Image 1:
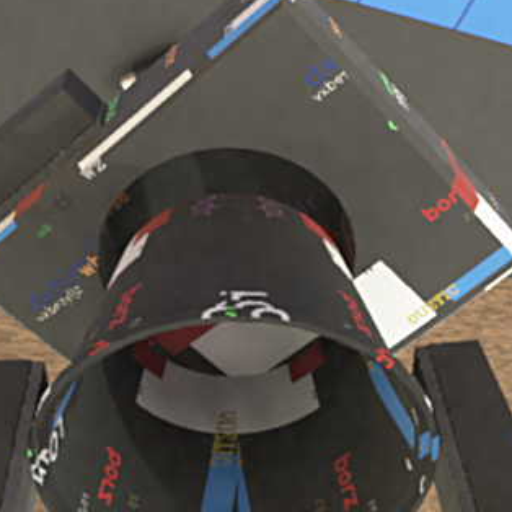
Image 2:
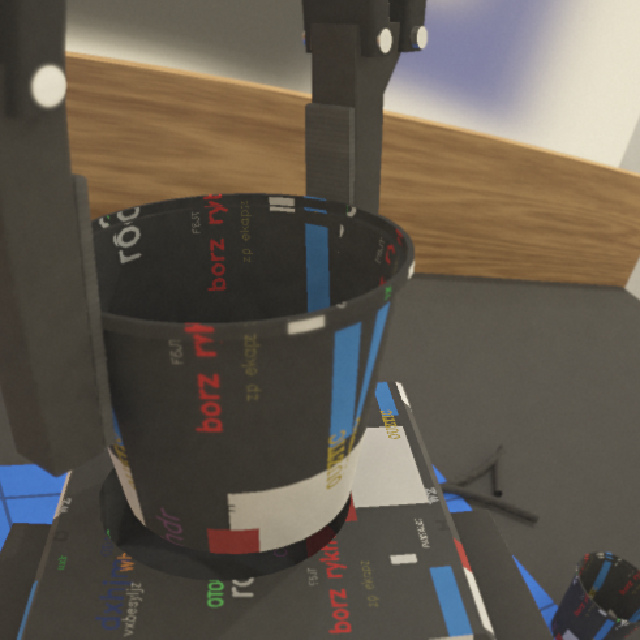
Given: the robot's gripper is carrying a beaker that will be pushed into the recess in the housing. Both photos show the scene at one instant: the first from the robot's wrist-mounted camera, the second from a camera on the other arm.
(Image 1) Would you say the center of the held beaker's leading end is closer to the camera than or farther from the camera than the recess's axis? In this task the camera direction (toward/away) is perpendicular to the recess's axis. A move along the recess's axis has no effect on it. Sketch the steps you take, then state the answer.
Image 1: leading end at (231, 291), recess at (226, 262)
Image 2: leading end at (238, 477), recess at (224, 493)
Let g be the gap along the axis, d the offset away from image 1's camera, and s the offset to the right in image 1
s ≈ 0.6 mm
In image 1 it looks 5.7 mm out along the axis: 0.57 g + 0.82 d = 5.7
In image 2 it looks 2.9 mm out along the axis: 0.79 g - 0.42 d + 0.45 s = 2.9
Solving: g = 5.1 mm, d = 3.4 mm
Final answer: Farther

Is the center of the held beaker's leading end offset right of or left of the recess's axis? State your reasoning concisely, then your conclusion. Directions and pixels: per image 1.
Leading end at (231, 291), recess at (226, 262)
Gap along the axis ≈ 5.1 mm
Pushed straight in, it lands at (230, 276)
Its miss has a component of 3.3 px right
Scale that way ≈ 5.25 px/mm
Offset = 3.3 / 5.25 = 0.6 mm
Final answer: Right

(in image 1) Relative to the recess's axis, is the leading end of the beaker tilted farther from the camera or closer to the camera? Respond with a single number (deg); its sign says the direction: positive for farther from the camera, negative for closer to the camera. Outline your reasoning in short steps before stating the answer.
Leading end at (231, 291)
30 mm back along its center line: (233, 399)
If it were straight, that would be at (236, 400)
The difference has a component of 0.5 px closer to the camera
At about 4.45 px/mm, that's 0.5 / 4.45 = 0.1 mm
Its back end leans asin(0.1 / 30) = 0° that way
Final answer: 0
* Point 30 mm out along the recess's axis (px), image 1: (230, 364)
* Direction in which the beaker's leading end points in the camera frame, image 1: [0.01, -0.36, 0.93]
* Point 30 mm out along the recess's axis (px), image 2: (217, 358)
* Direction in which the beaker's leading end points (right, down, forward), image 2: [0.05, 0.93, 0.36]
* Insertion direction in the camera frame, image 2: [0.03, 0.93, 0.35]
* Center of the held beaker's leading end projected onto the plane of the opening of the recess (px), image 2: (239, 498)
